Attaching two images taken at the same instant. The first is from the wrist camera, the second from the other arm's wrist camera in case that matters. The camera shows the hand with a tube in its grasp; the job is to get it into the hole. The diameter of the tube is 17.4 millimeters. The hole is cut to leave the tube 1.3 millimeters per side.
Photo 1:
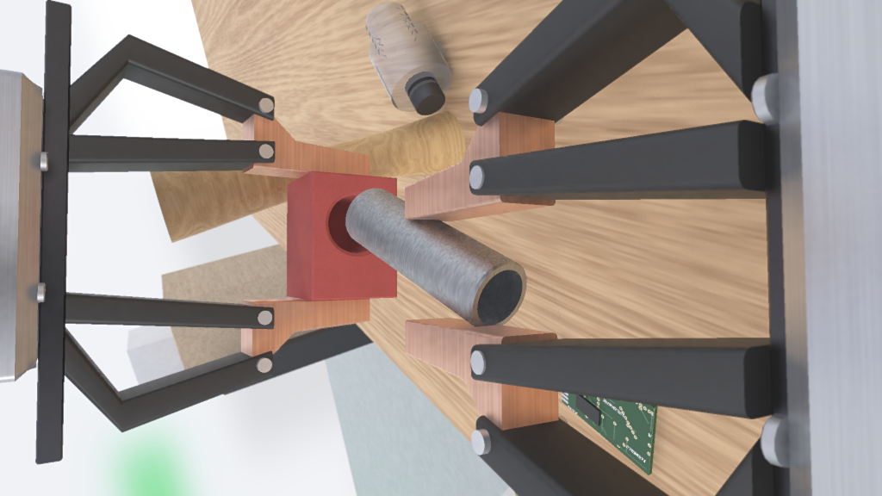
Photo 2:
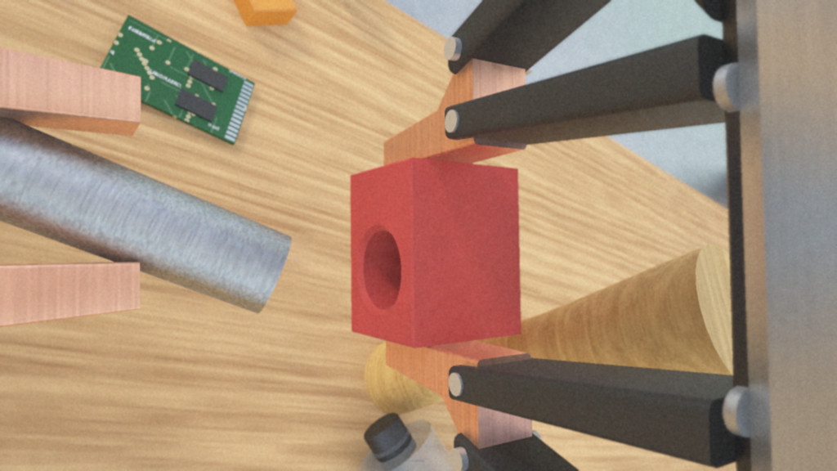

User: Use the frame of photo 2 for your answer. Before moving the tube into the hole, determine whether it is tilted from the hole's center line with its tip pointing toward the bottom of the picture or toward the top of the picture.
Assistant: down

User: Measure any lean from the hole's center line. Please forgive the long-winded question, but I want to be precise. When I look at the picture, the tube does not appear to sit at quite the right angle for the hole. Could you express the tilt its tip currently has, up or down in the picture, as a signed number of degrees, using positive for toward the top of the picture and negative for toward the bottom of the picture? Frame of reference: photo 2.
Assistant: -24°

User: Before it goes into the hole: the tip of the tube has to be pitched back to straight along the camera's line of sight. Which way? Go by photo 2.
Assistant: Away from the lens

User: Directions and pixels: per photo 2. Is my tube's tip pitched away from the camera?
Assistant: No.

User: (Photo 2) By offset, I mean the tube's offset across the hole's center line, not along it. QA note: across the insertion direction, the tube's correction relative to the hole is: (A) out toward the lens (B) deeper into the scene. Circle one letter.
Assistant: B
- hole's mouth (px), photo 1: (357, 224)
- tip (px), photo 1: (371, 216)
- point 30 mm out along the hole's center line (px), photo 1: (393, 216)
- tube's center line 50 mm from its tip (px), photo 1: (482, 286)
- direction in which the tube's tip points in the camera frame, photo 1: [-0.60, -0.36, 0.71]
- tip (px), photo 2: (274, 274)
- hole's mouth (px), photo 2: (377, 269)
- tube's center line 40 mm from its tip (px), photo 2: (68, 194)
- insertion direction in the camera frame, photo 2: [0.83, 0.01, 0.55]
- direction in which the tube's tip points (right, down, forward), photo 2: [0.85, 0.39, 0.34]
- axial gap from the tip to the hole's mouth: 28.5 mm
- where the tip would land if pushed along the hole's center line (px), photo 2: (390, 270)
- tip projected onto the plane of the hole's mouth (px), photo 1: (339, 223)

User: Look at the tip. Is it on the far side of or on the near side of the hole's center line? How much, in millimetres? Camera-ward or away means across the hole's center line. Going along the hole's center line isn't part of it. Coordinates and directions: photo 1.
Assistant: near side, 6.2 mm

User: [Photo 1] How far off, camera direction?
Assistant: 6.2 mm too close to the camera.

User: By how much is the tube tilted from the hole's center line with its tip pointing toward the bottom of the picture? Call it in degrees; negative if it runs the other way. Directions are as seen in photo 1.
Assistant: -25

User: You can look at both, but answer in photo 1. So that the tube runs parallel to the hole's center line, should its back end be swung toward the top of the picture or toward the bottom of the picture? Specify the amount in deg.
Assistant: up, 25°
